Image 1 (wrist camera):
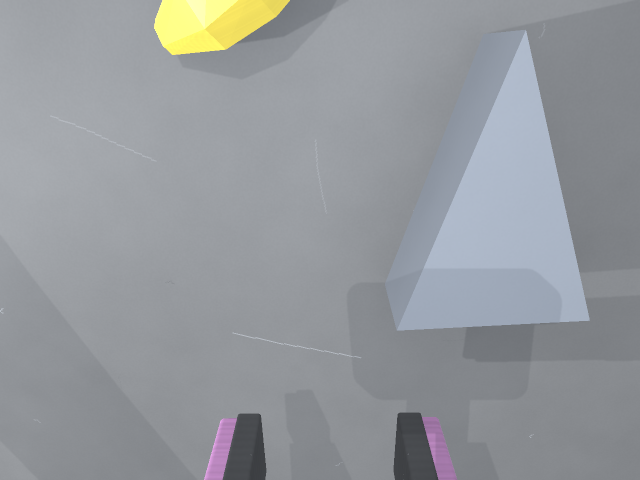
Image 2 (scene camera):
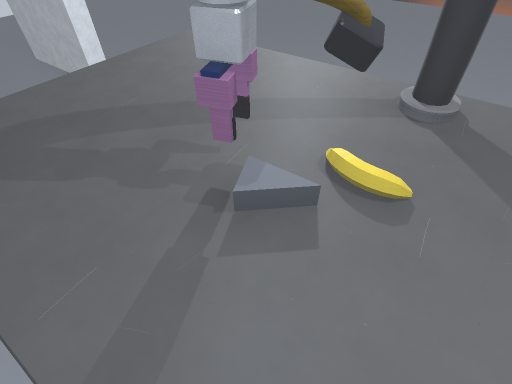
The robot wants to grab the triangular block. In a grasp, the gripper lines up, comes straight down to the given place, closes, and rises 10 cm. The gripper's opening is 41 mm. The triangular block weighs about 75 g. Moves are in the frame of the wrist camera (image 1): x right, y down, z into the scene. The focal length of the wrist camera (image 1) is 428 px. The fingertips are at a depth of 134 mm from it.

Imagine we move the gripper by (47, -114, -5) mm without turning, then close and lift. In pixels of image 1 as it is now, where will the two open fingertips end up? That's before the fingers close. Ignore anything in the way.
(417, 74) and (554, 71)

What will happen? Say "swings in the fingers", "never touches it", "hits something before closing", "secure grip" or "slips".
secure grip

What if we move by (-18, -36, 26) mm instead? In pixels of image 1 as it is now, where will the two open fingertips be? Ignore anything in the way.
(224, 314) and (333, 312)

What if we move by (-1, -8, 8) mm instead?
(263, 408) and (387, 407)

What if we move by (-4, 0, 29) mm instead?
(263, 406) and (370, 406)

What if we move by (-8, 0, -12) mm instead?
(229, 463) and (373, 462)
